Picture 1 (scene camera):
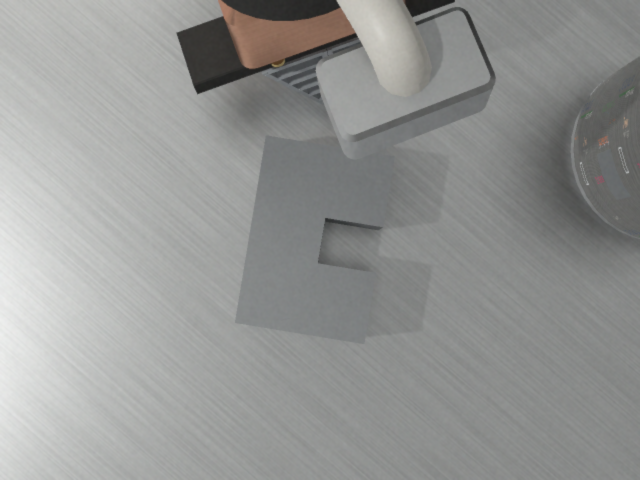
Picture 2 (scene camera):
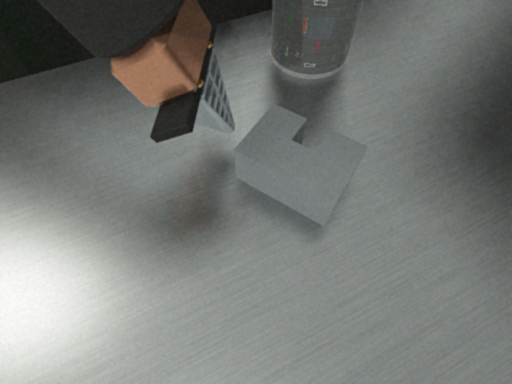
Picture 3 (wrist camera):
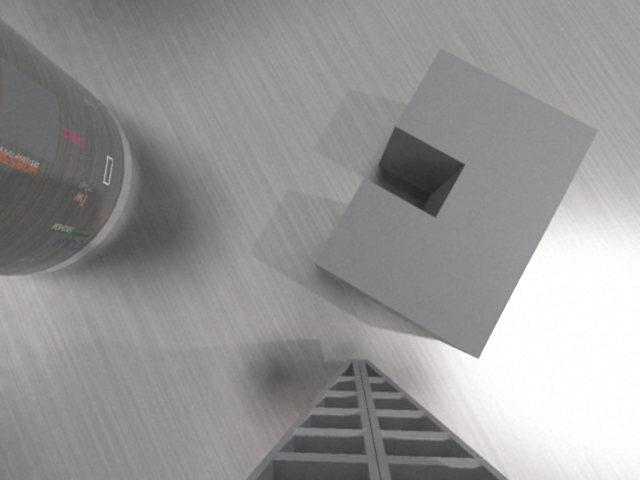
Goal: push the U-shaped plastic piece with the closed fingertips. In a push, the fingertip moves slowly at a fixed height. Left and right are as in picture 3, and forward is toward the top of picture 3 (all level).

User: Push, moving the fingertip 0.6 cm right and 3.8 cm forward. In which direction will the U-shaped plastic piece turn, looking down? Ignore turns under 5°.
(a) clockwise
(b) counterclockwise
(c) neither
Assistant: a

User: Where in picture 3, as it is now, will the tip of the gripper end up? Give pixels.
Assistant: [374, 238]

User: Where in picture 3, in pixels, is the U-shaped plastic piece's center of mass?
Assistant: [444, 211]

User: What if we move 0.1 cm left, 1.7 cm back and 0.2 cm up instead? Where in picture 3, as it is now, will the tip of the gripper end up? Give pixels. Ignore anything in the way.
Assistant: [355, 430]
